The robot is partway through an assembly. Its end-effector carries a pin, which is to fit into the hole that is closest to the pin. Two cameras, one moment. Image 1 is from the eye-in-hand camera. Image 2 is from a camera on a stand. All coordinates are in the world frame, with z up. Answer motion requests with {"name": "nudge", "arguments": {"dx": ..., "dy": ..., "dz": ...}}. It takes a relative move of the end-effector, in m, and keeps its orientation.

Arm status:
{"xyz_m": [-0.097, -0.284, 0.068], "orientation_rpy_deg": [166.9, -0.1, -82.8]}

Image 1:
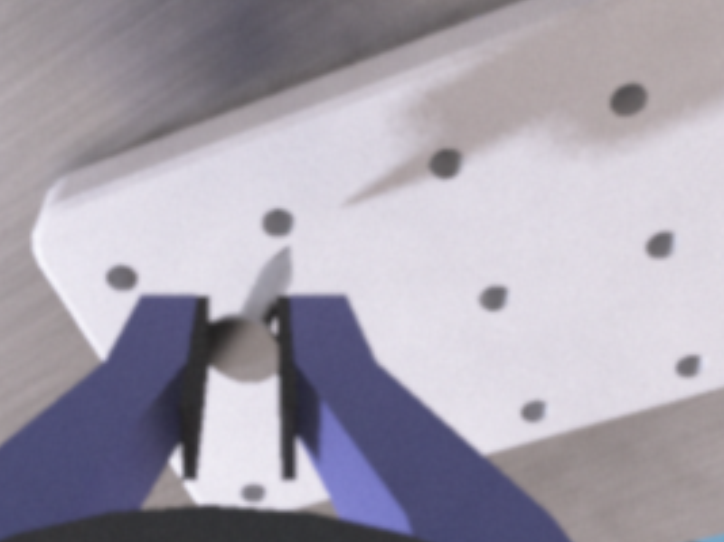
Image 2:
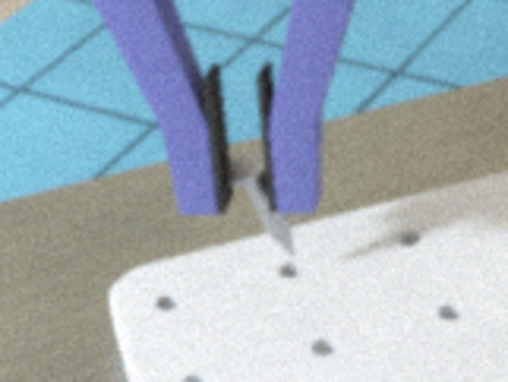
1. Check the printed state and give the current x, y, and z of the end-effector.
[-0.097, -0.284, 0.068]

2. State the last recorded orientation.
[166.9, -0.1, -82.8]
